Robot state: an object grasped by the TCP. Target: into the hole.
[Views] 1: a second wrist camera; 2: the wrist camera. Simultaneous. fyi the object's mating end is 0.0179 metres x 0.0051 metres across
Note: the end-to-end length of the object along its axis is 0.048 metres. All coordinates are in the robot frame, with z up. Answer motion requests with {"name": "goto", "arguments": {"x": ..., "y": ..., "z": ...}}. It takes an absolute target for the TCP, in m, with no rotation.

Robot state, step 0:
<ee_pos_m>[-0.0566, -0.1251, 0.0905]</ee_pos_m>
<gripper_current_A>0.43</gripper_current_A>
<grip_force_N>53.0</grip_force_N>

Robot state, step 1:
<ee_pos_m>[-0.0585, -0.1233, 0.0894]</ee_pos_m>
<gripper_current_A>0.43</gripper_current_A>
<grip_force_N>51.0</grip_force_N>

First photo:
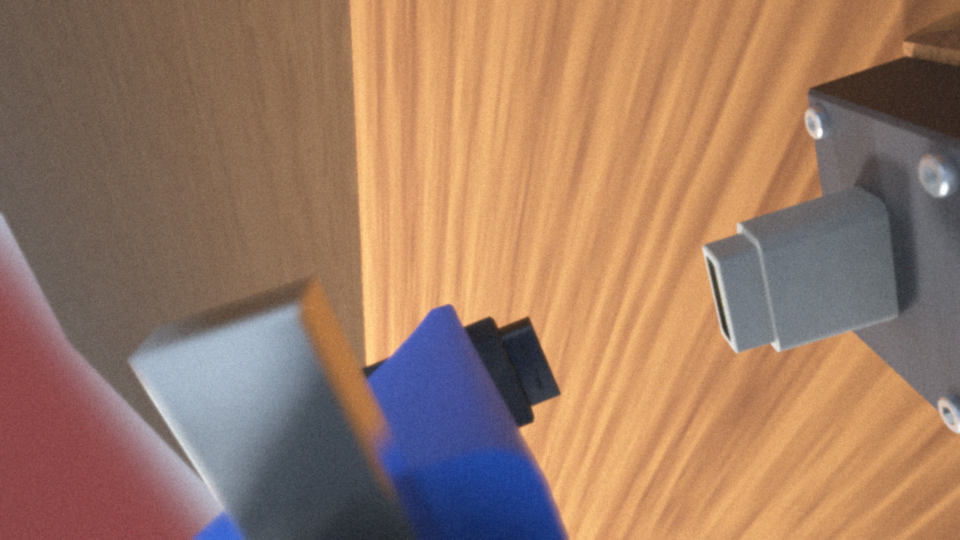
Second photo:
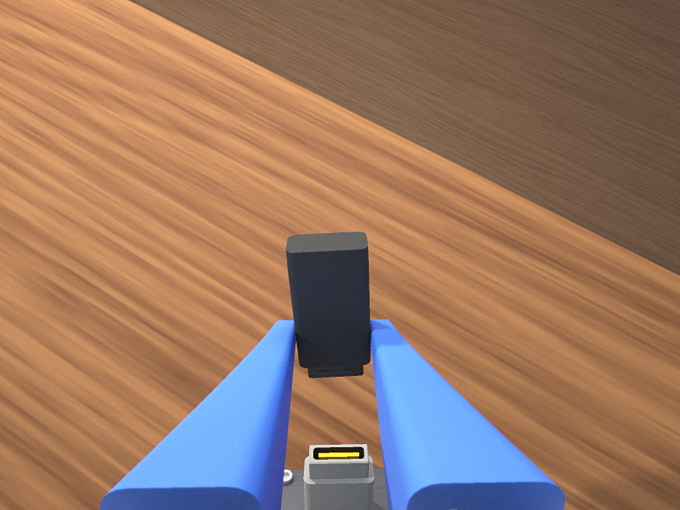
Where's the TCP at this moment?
[-0.0585, -0.1233, 0.0894]

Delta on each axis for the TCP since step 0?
[-0.0019, 0.0018, -0.0011]

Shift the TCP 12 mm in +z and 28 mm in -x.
{"name": "goto", "arguments": {"x": -0.0865, "y": -0.1233, "z": 0.1014}}
